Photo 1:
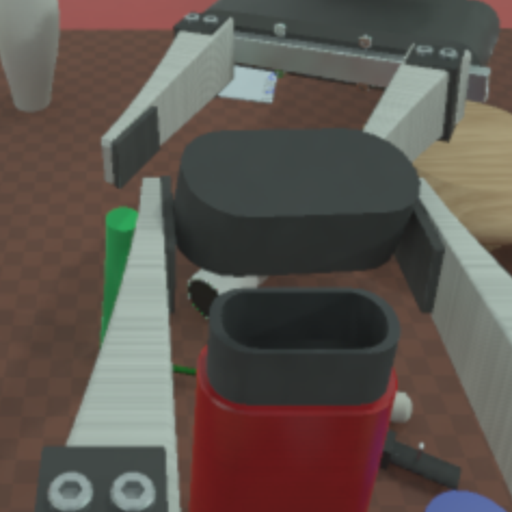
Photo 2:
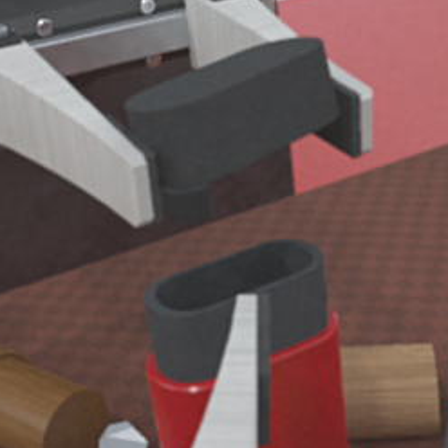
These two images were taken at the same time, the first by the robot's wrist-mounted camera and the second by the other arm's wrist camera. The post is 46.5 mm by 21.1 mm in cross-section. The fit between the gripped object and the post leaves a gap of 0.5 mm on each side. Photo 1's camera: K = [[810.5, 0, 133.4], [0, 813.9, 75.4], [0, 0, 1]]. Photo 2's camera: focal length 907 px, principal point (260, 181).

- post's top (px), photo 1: (304, 318)
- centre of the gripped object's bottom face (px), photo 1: (283, 229)
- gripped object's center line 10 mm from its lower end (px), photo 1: (293, 197)
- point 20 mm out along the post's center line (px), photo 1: (313, 257)
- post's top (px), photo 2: (235, 274)
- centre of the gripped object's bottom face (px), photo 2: (245, 144)
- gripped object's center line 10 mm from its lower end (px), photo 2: (235, 104)
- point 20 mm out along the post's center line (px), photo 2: (225, 201)
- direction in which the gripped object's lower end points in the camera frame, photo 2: [0.24, 0.91, 0.34]
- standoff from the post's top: 31 mm
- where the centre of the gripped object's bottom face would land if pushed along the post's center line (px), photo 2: (259, 259)
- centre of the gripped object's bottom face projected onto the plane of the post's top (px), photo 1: (271, 328)
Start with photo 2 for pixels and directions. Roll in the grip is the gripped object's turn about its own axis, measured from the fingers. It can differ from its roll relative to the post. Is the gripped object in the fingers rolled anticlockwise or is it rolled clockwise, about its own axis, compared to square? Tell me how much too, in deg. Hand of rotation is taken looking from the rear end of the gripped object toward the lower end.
8 deg anticlockwise
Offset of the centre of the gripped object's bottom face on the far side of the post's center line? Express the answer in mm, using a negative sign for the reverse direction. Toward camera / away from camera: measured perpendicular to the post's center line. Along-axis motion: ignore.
6
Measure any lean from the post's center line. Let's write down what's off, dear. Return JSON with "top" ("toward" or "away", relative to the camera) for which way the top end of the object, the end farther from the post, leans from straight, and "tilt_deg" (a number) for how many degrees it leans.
{"top": "away", "tilt_deg": 3}
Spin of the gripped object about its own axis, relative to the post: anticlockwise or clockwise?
anticlockwise
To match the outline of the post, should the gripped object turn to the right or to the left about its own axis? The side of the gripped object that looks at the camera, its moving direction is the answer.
left
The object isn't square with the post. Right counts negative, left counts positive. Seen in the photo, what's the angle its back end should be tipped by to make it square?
-8°
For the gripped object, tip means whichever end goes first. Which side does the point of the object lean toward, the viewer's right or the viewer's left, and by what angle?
The viewer's right, 8°
